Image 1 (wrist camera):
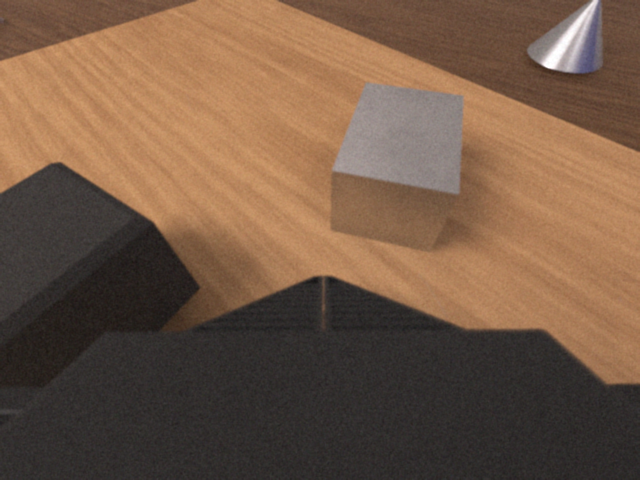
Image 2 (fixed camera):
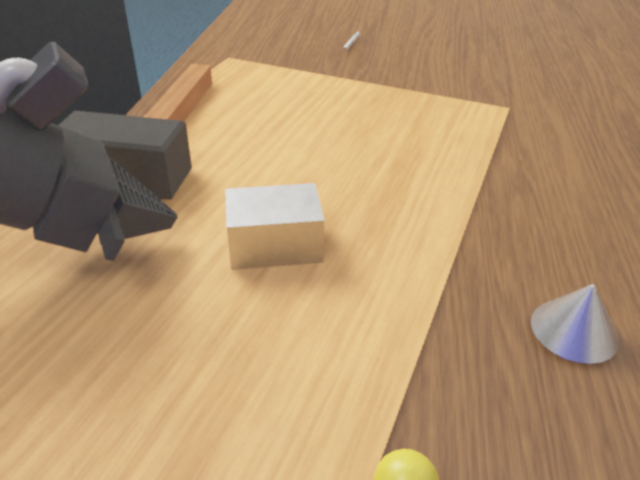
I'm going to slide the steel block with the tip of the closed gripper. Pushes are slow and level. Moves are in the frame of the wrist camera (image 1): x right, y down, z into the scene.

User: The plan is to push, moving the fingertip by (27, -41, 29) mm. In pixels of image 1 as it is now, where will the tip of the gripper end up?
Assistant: (382, 187)

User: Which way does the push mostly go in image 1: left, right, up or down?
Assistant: up

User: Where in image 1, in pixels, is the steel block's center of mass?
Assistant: (396, 163)

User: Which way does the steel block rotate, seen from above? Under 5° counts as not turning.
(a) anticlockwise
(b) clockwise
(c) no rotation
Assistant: c
